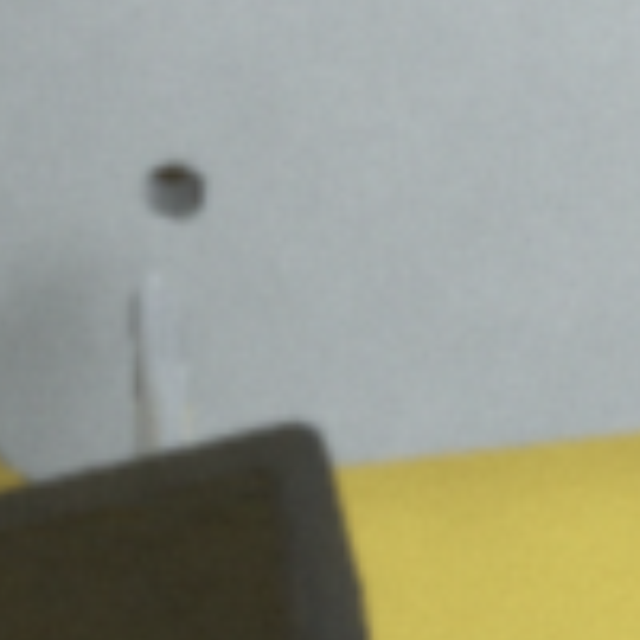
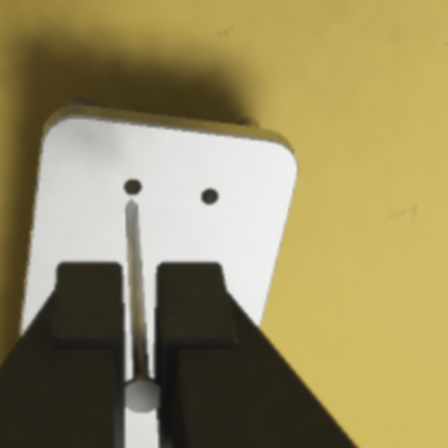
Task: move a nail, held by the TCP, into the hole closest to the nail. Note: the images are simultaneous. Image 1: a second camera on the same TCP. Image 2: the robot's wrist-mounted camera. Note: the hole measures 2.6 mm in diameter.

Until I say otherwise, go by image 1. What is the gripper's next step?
Shift the nail 1 mm to the right and 1 mm toward the viewer. Then slide it straight in.
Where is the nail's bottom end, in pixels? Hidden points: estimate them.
x=153, y=274
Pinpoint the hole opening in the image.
x=173, y=194
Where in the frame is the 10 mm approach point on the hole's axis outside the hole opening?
x=181, y=297
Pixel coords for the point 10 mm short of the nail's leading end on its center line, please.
x=160, y=387
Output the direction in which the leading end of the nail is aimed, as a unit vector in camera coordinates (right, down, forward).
[0.00, -0.53, 0.85]
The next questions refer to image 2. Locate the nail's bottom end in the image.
x=131, y=198
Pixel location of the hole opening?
x=132, y=187
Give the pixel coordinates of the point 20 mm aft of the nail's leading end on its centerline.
x=135, y=268
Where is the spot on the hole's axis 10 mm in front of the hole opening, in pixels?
x=134, y=217
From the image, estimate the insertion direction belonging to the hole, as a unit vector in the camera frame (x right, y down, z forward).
[0.00, -0.53, 0.85]
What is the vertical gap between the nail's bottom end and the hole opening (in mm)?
6 mm
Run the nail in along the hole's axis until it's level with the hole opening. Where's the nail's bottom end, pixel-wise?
x=129, y=179
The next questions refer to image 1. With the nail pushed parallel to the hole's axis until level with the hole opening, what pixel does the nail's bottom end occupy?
x=149, y=209
